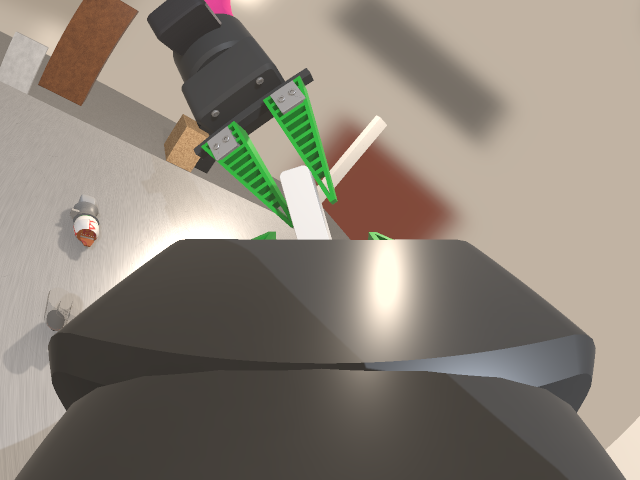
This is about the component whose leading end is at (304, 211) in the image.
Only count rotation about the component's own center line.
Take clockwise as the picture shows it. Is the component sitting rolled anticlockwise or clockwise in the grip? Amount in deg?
17° clockwise
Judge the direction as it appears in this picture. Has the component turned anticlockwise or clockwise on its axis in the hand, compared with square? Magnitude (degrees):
17° clockwise
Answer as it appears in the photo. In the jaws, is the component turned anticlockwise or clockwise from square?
clockwise
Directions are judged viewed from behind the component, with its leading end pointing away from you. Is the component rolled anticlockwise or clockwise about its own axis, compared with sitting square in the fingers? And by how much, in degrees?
17° anticlockwise
